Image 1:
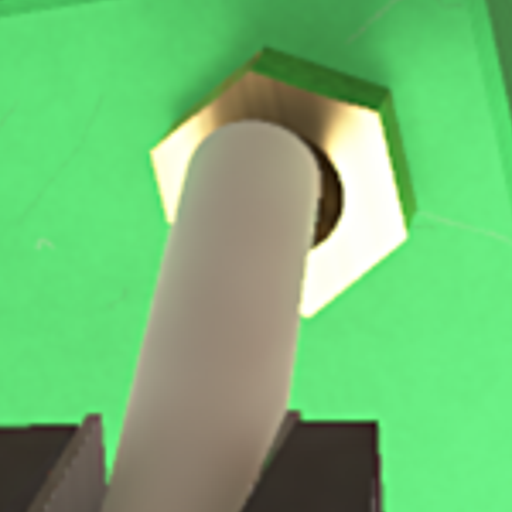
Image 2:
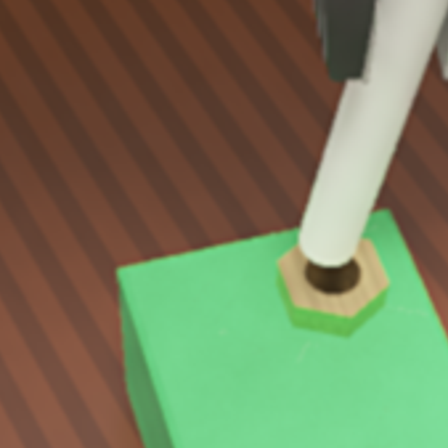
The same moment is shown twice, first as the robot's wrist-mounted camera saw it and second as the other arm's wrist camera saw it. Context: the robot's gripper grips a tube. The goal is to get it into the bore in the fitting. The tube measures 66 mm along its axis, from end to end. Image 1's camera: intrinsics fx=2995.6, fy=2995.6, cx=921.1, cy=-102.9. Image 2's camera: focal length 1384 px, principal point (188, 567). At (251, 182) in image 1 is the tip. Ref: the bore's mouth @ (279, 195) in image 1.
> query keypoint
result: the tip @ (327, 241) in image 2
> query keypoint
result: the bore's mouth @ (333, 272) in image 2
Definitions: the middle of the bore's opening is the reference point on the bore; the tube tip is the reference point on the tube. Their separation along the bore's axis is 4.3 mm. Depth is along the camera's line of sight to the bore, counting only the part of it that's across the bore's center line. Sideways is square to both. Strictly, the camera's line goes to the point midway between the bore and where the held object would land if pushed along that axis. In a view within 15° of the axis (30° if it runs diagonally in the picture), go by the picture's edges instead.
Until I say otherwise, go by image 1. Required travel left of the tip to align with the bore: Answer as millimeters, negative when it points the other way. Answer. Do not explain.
-1.9
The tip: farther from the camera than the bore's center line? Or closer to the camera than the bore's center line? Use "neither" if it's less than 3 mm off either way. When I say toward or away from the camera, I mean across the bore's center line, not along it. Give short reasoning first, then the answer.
Image 1: tip at (251, 182), bore at (279, 195)
Image 2: tip at (327, 241), bore at (333, 272)
Let g be the gap along the axis, d the offset away from image 1's camera, and s the offset to the right in image 1
s ≈ -1.9 mm
In image 1 it looks 0.1 mm out along the axis: 0.39 g + 0.92 d + 0.01 s = 0.1
In image 2 it looks 4.4 mm out along the axis: 0.64 g - 0.74 d - 0.21 s = 4.4
Solving: g = 4.3 mm, d = -1.7 mm
So: neither
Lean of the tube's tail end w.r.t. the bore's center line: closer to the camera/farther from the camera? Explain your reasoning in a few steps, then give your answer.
If it were straight, the tube would be seen about 23° from end-on
It's seen about 26° from end-on
Its tail end leans 26 - 23 = 3° farther from the camera, so its tip points closer to the camera
So: Farther
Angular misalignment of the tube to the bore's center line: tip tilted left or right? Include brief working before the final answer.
Tip at (251, 182)
30 mm back along its center line: (204, 427)
If it were straight, that would be at (137, 377)
The difference has a component of 83.0 px right
At about 18.82 px/mm, that's 83.0 / 18.82 = 4.4 mm
Its tail end leans asin(4.4 / 30) = 8° that way, so its tip points left
So: Left
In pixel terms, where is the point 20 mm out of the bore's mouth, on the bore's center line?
(212, 315)
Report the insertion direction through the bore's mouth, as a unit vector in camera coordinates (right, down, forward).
[-0.01, -0.26, 0.97]
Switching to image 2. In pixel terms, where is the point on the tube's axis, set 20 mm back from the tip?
(358, 153)
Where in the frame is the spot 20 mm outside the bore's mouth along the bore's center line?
(345, 177)
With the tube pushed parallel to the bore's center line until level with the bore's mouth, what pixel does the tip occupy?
(325, 260)
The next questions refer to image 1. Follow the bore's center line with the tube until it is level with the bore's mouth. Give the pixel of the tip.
(264, 159)
